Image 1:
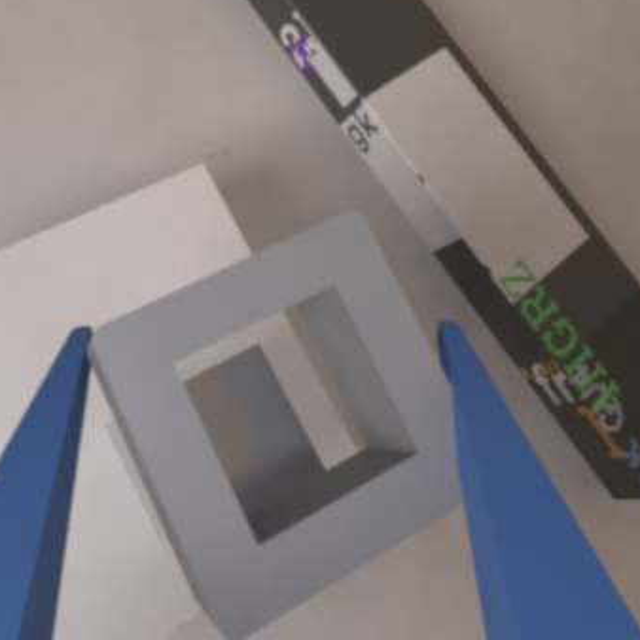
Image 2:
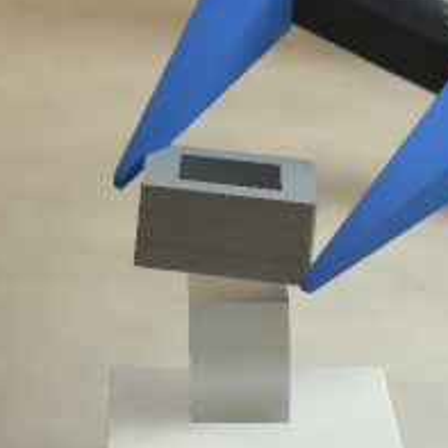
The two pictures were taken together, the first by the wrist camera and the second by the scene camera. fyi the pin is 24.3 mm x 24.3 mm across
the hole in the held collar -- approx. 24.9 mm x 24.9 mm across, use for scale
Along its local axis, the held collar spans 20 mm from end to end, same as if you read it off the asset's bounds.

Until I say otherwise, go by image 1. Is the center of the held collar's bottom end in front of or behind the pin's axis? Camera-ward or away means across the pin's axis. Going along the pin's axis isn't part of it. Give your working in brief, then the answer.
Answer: Image 1: leading end at (262, 410), pin at (232, 443)
Image 2: leading end at (221, 251), pin at (237, 286)
Let g be the gap along the axis, d the offset away from image 1's camera, and s the offset downward in image 1
s ≈ -4.0 mm
In image 1 it looks 5.3 mm out along the axis: 0.3 g + 0.95 d + 0.04 s = 5.3
In image 2 it looks 8.3 mm out along the axis: 0.95 g + 0.09 d + 0.31 s = 8.3
Solving: g = 9.8 mm, d = 2.7 mm
=> behind
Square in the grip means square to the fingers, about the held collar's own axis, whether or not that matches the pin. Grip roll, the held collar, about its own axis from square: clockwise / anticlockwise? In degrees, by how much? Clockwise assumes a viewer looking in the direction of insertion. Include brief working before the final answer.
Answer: Across its leading end, its midline runs from (204, 288) to (323, 539)
Square in the fingers, that would run from (260, 276) to (265, 556)
So it's rolled about 26° anticlockwise
=> anticlockwise, 26 degrees
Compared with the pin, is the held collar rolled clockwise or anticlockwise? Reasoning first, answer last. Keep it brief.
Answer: Across its leading end, its midline runs from (204, 288) to (323, 539)
Matched to the pin, that would run from (200, 290) to (327, 536)
So it's rolled about 2° clockwise
=> clockwise
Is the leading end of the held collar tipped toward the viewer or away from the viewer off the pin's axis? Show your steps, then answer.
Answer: Leading end at (262, 410)
20 mm back along its center line: (297, 408)
If it were straight, that would be at (311, 397)
The difference has a component of 15.0 px toward the viewer
At about 6.96 px/mm, that's 15.0 / 6.96 = 2.2 mm
Its rear end leans asin(2.2 / 20) = 6° that way, so its leading end points away from the viewer
=> away
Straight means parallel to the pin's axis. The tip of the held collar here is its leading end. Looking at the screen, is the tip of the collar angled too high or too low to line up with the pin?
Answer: Too high
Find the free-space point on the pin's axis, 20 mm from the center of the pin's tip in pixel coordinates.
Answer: (274, 436)
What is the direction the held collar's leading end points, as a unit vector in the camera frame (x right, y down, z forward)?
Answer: [-0.20, 0.27, 0.94]
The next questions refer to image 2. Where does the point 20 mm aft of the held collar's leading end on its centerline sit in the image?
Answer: (230, 173)
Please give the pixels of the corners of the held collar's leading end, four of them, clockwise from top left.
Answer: (140, 218), (305, 237), (309, 287), (132, 266)
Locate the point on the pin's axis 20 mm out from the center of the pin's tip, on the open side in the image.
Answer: (236, 208)
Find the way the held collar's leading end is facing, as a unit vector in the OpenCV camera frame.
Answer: [-0.09, 0.98, 0.16]
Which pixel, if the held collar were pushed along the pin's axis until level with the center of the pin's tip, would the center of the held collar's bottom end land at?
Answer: (222, 290)
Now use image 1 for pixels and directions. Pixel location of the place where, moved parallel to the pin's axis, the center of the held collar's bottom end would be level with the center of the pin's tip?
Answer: (243, 415)
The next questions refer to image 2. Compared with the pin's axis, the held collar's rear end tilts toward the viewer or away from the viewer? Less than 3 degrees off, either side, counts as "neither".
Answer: neither
